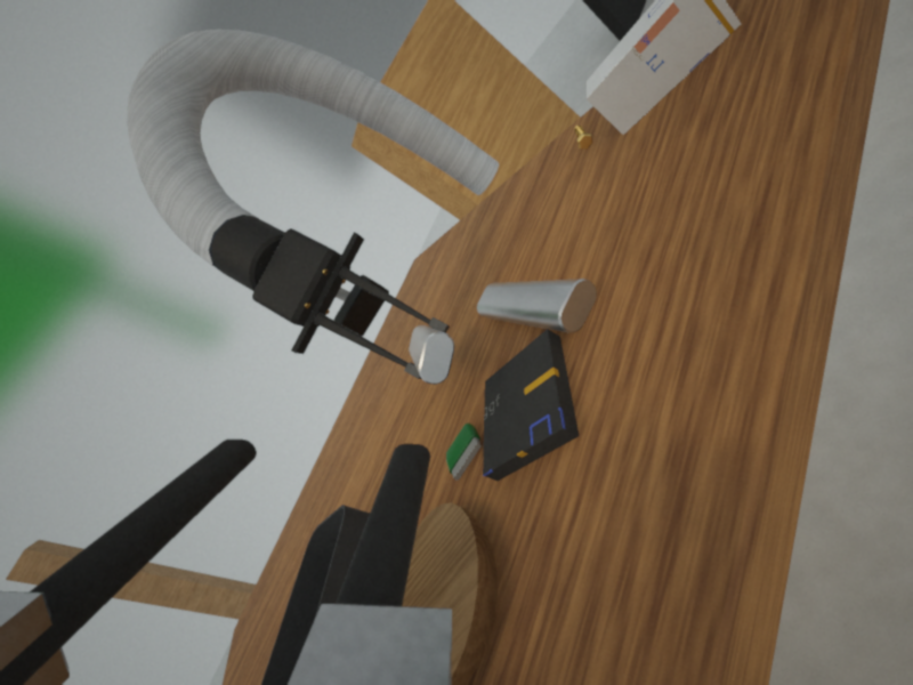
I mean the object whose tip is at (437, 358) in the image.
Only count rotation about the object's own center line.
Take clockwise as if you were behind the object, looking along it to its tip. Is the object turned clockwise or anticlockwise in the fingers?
Clockwise
